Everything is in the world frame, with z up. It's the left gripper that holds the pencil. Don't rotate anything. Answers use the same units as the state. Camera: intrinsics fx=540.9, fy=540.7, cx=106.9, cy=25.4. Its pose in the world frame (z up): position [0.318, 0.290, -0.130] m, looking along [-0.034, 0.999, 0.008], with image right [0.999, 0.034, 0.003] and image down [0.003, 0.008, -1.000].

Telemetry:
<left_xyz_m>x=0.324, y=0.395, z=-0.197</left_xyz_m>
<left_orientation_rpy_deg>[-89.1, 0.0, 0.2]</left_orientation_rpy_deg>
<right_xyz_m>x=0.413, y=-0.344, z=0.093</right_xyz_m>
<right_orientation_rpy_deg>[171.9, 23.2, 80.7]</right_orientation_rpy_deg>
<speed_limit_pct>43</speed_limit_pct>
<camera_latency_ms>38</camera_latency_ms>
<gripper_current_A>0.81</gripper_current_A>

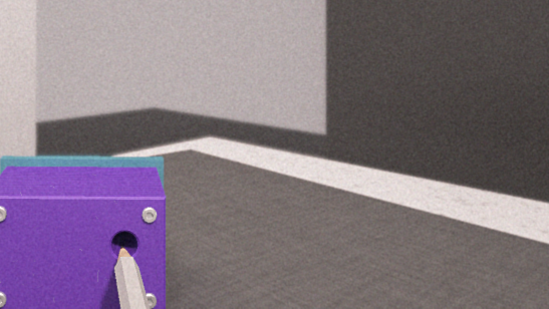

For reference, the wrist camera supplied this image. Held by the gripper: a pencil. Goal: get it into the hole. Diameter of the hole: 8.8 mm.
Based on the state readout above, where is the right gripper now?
x=0.413, y=-0.344, z=0.093
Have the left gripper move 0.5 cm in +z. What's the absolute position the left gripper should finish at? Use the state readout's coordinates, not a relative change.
x=0.324, y=0.395, z=-0.192
